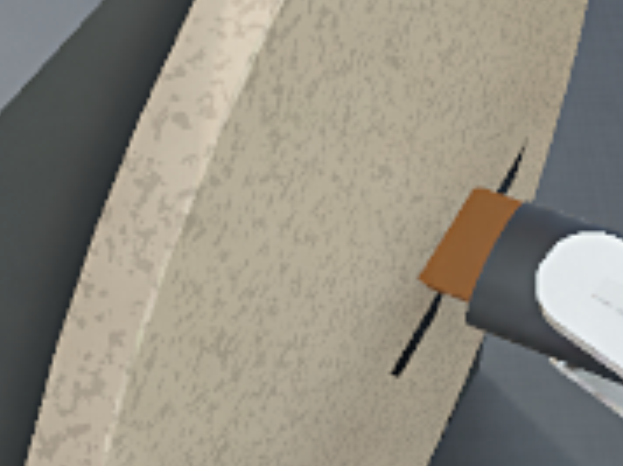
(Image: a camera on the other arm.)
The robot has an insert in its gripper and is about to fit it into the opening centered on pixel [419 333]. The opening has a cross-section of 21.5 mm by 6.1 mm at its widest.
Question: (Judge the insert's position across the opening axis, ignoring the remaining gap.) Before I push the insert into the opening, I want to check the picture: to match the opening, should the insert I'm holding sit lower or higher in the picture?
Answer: lower
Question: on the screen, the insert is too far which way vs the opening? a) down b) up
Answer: b
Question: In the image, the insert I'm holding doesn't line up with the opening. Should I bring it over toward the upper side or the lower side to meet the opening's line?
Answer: lower
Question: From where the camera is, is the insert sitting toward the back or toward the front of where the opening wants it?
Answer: front
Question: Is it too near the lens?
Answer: Yes
